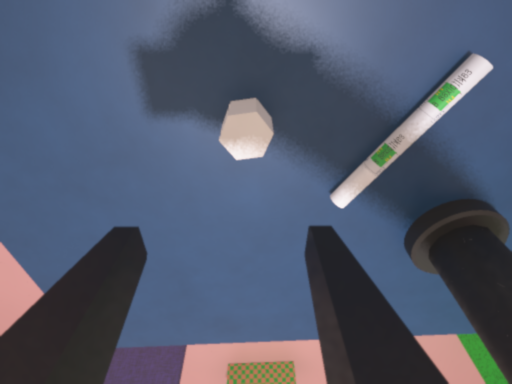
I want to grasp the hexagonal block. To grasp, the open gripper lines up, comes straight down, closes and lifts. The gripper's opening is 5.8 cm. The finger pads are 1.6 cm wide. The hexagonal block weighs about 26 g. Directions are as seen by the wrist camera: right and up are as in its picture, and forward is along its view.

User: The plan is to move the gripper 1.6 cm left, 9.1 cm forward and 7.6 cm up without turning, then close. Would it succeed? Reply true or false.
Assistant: false

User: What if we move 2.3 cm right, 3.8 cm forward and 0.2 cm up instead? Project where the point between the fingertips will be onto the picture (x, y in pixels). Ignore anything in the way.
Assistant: [280, 223]

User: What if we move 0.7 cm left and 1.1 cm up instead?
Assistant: [204, 208]
